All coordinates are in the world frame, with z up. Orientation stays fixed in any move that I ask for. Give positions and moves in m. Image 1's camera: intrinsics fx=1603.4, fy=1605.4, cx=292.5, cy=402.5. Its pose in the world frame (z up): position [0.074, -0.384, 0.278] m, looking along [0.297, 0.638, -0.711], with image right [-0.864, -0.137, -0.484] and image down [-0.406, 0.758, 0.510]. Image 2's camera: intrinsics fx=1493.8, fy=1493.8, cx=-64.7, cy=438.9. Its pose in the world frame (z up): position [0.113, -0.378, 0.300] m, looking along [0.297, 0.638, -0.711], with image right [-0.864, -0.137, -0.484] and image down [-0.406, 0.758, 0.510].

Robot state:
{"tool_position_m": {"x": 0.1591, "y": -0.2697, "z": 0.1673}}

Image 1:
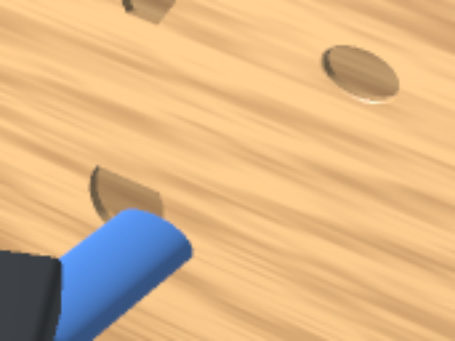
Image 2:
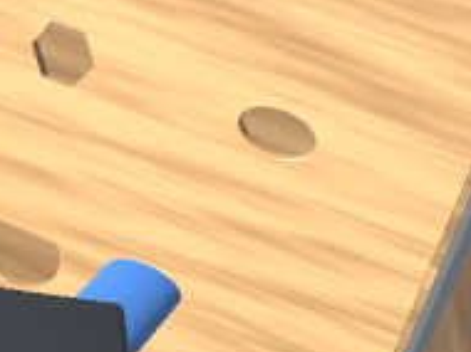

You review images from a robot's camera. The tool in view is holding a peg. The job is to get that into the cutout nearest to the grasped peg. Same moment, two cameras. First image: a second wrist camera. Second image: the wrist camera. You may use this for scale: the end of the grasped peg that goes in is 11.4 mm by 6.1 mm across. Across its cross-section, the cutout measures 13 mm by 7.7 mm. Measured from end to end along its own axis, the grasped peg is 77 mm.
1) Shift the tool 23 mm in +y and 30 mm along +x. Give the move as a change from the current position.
{"x": 0.0300, "y": 0.0230, "z": 0.0000}
